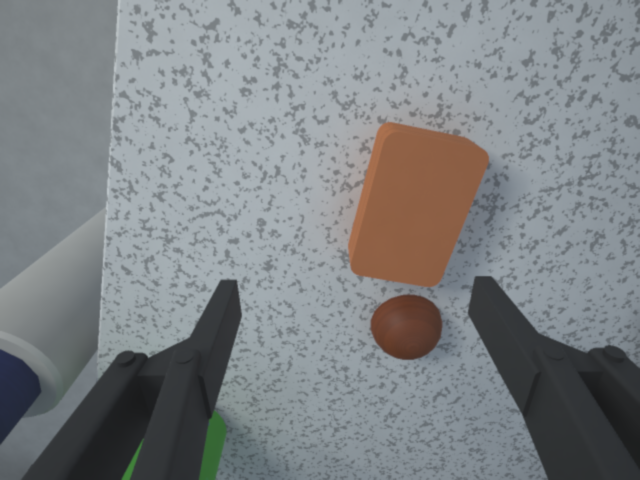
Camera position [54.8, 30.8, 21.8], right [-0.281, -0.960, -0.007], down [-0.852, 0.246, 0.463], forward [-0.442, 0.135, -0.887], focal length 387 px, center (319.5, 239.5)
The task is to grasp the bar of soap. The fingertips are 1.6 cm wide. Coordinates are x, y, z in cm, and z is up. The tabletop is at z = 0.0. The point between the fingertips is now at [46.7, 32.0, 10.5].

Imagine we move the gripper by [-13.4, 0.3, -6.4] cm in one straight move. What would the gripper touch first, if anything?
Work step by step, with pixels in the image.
Path of the gripper's tip: [354, 297] to [393, 401]
Height above the table: 10.5 cm to 4.2 cm
Nothing is in the way.
Answer: Nothing

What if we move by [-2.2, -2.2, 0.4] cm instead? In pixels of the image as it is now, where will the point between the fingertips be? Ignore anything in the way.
[429, 336]
